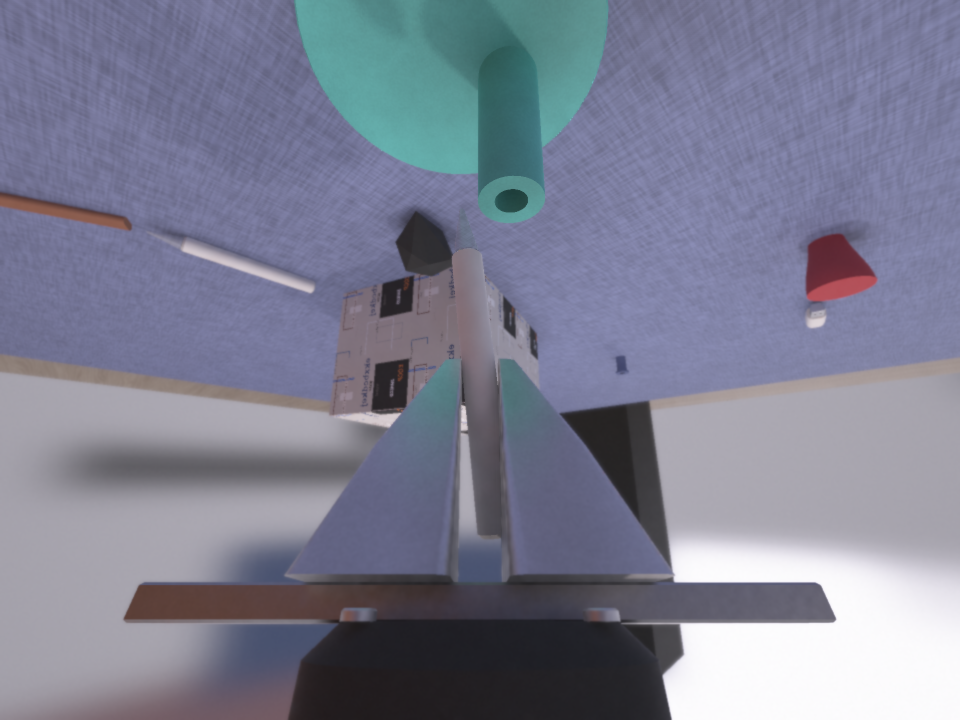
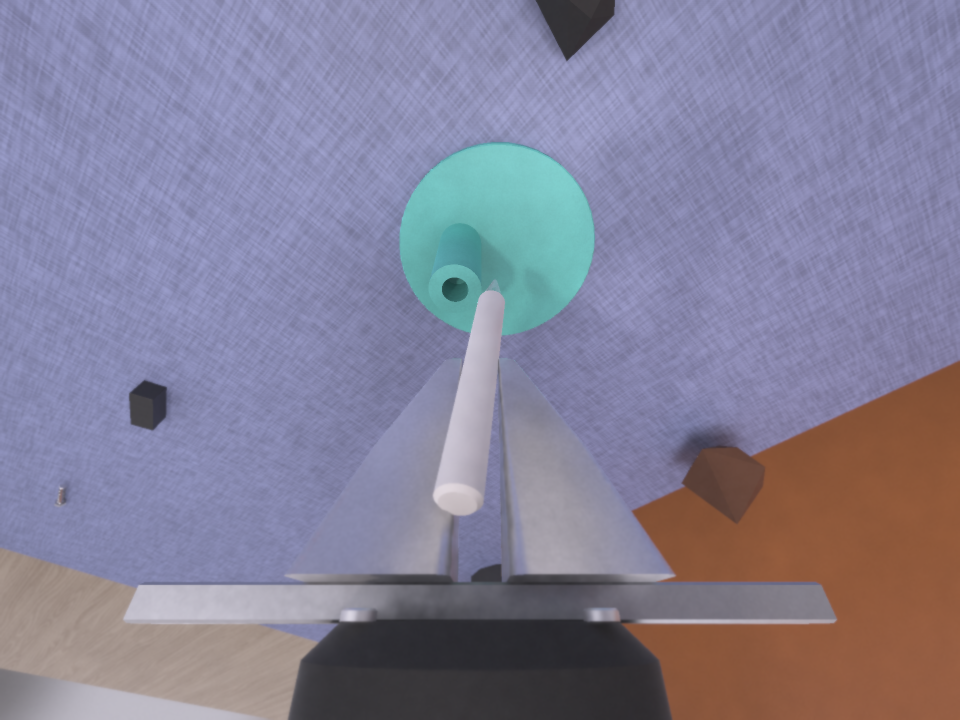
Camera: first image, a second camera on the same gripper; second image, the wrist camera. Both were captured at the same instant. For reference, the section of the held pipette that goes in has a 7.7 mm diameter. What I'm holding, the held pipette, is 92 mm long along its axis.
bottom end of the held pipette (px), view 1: (461, 210)
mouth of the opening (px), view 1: (511, 201)
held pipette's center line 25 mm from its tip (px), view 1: (469, 282)
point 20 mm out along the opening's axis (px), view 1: (513, 259)
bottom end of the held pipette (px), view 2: (495, 281)
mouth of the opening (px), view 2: (455, 289)
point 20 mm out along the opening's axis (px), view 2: (451, 316)
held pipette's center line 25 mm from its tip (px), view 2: (489, 314)
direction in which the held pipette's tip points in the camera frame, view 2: [0.10, -0.59, 0.80]
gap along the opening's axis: 0.2 mm
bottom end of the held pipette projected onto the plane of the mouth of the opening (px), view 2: (495, 281)
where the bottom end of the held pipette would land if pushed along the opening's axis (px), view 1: (461, 209)

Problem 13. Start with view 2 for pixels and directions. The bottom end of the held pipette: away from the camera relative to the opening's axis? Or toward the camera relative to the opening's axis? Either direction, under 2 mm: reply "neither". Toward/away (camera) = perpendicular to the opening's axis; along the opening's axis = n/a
toward

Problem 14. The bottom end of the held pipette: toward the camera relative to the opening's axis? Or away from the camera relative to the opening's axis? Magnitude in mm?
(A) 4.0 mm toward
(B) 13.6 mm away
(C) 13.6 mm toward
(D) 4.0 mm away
A

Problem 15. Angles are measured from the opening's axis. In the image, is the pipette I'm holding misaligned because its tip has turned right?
Yes

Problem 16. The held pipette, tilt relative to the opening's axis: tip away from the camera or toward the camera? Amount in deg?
0°

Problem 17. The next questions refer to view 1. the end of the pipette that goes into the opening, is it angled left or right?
left

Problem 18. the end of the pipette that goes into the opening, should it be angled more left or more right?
right

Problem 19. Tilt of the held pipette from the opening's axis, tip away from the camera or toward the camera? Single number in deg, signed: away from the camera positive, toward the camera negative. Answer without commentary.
0
